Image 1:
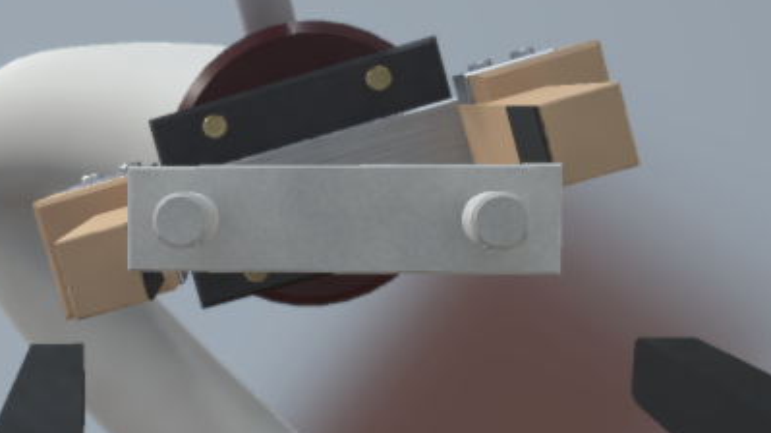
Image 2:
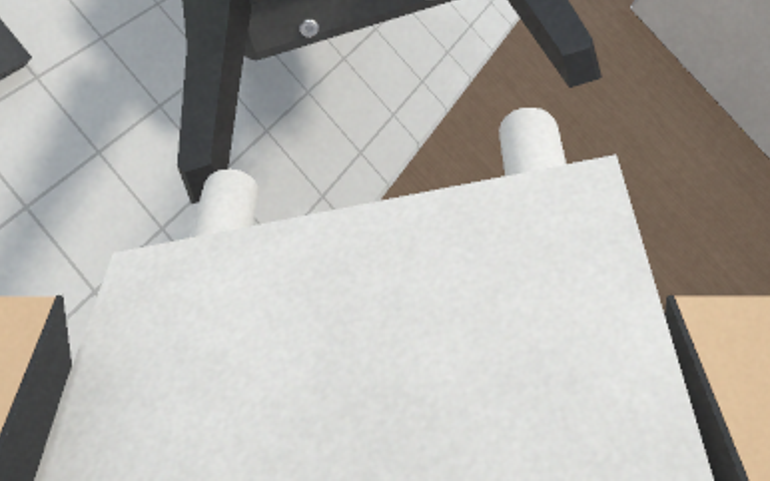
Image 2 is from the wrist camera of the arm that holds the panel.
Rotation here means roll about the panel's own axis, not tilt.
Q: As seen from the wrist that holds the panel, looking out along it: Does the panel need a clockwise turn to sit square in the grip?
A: Yes
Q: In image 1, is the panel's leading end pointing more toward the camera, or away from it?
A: Toward
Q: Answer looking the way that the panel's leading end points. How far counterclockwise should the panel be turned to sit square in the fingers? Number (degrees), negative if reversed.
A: -16
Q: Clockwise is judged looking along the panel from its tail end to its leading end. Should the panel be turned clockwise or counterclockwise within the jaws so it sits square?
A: Clockwise
